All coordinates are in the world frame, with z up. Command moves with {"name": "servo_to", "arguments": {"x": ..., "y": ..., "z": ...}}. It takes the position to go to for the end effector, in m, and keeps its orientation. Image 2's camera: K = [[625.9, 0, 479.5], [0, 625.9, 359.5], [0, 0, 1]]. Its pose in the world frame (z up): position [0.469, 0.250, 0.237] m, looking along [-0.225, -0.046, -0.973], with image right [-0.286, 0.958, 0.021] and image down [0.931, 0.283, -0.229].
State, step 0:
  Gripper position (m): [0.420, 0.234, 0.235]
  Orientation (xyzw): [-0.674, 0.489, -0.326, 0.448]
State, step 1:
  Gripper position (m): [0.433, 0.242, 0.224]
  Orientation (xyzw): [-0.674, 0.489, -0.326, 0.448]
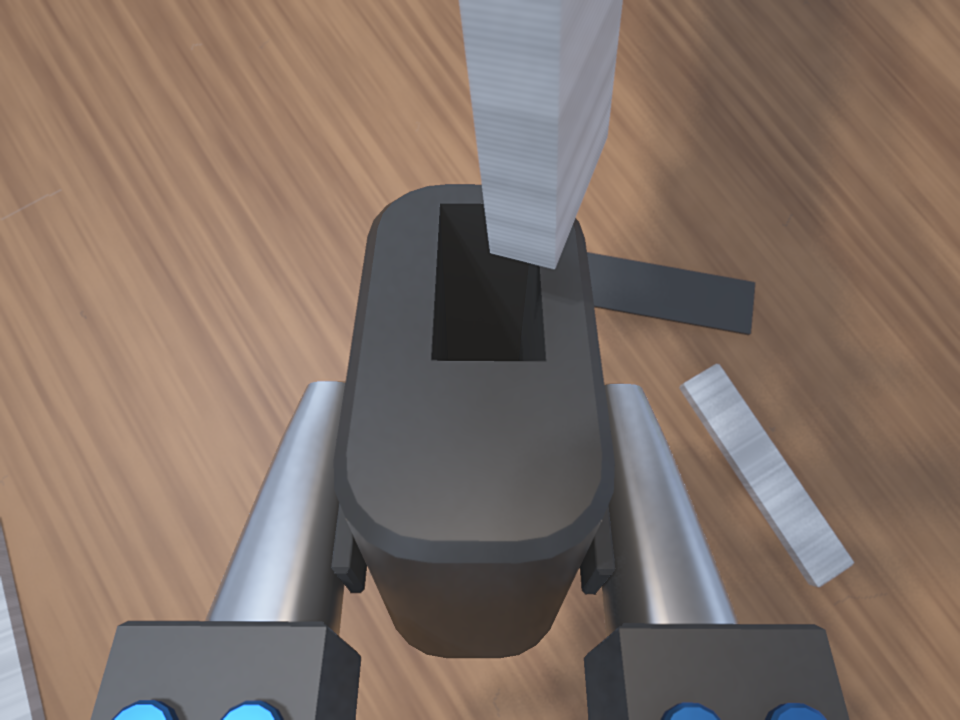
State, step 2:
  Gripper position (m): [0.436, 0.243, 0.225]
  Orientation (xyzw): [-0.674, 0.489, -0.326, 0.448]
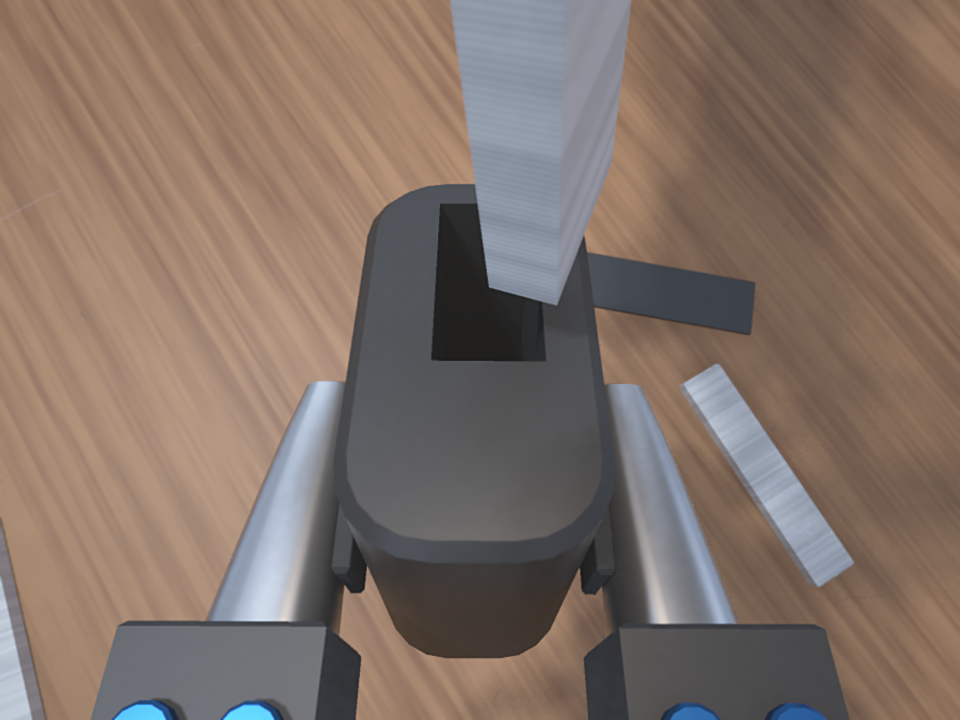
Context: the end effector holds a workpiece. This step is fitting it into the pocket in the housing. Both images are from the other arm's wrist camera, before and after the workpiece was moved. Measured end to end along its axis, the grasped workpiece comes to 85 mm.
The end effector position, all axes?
[0.436, 0.243, 0.225]

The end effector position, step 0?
[0.420, 0.234, 0.235]

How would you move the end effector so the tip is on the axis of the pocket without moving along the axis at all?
{"name": "servo_to", "arguments": {"x": 0.437, "y": 0.237, "z": 0.225}}
